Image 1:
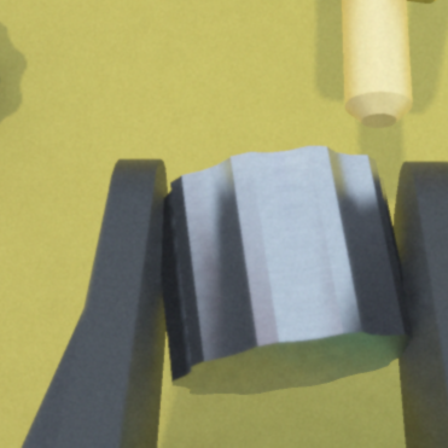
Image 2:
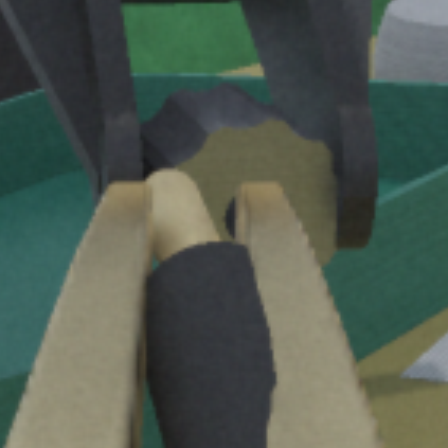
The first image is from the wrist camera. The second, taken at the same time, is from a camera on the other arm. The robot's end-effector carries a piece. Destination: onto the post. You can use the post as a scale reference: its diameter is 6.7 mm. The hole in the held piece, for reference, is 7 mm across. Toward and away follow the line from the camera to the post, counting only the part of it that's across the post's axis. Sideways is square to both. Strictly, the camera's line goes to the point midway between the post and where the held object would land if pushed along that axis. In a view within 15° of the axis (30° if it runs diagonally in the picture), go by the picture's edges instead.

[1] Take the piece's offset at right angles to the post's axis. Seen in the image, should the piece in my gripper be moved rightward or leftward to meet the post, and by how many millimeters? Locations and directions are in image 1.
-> Rightward, 11 mm
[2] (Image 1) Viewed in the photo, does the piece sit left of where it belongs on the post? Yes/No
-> Yes
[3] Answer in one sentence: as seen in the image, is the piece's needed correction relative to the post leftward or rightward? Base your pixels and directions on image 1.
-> Its needed correction is rightward.
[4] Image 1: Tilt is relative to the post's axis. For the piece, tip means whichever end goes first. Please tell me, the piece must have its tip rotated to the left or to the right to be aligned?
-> To the right.
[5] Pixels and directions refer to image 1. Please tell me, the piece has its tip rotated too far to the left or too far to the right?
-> Too far to the left.
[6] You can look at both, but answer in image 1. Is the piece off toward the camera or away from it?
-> away
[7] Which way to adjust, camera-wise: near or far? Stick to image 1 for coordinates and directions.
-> Near.
